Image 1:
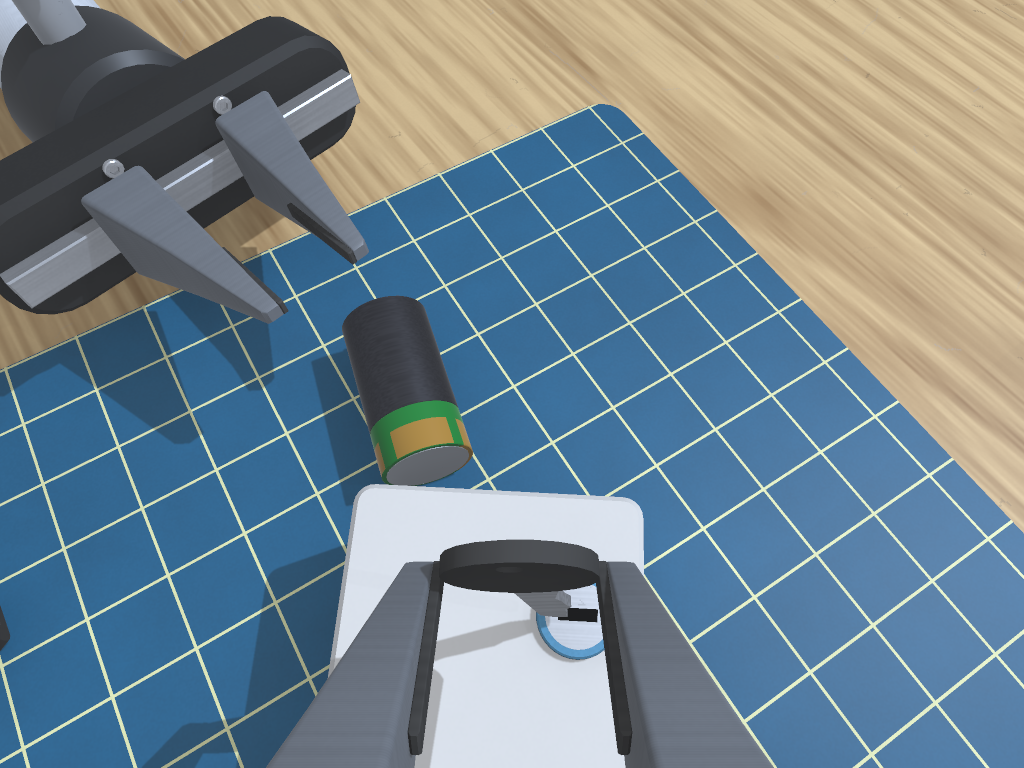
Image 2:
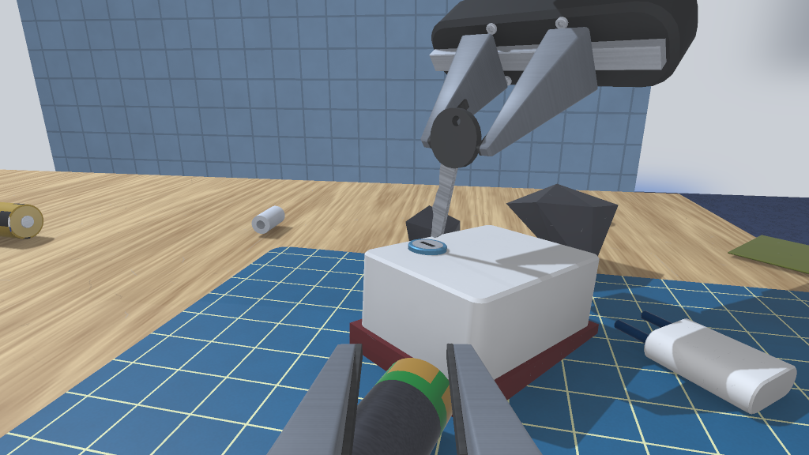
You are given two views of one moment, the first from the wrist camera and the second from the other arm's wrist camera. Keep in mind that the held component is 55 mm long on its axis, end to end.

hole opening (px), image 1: (577, 614)
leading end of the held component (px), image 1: (561, 611)
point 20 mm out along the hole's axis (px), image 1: (586, 604)
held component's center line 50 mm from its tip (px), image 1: (510, 559)
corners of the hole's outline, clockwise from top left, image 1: (558, 607), (597, 609), (597, 622), (557, 620)
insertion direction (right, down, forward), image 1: [0.00, 0.39, 0.92]
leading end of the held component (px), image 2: (434, 236)
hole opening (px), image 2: (427, 244)
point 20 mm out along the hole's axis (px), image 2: (430, 199)
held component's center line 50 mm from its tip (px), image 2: (458, 122)
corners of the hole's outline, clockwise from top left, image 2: (419, 242), (423, 241), (436, 246), (432, 247)
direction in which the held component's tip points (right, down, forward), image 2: [-0.16, 0.89, 0.42]
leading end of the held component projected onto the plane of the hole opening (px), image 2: (433, 246)
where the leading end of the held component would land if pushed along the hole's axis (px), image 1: (560, 613)

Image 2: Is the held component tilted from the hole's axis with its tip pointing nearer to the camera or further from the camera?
further

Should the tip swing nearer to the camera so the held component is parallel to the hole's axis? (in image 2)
yes

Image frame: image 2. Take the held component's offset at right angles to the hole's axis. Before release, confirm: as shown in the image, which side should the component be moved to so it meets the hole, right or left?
Left

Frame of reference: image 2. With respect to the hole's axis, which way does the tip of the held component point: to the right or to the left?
left

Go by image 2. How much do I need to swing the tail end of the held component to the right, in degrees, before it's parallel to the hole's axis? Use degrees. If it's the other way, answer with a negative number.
-7

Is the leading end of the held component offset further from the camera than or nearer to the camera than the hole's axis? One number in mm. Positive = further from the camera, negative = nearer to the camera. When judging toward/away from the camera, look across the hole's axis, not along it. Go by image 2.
-2.5

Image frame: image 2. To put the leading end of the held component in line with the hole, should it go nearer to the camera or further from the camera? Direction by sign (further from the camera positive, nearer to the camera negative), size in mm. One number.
2.5

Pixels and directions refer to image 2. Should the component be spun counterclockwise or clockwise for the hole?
Clockwise

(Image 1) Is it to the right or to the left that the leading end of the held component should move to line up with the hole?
right

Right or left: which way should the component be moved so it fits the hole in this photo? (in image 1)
right
